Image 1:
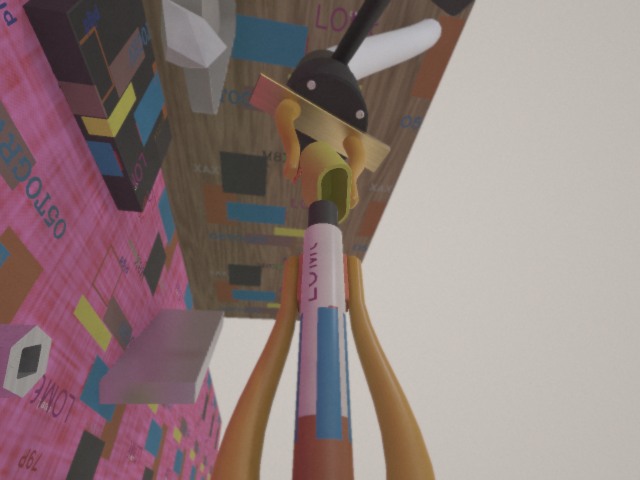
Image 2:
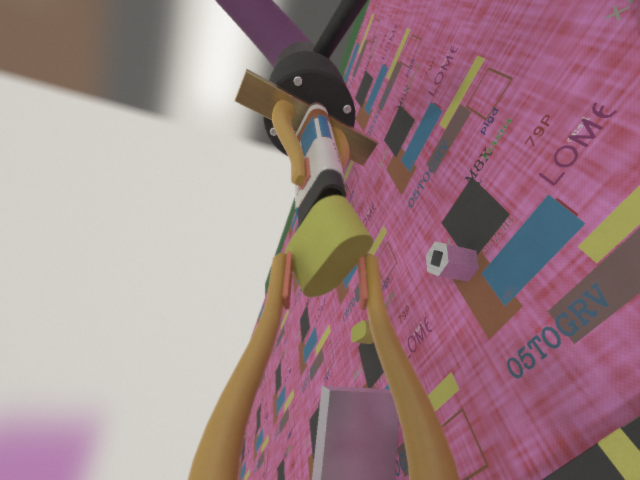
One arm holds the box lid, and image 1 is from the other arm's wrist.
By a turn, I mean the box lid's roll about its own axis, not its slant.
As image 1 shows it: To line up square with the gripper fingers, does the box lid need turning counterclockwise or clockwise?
Clockwise

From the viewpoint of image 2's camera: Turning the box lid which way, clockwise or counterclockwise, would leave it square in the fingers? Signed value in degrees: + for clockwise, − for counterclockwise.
-33

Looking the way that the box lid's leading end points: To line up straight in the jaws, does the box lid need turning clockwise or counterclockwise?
Counterclockwise
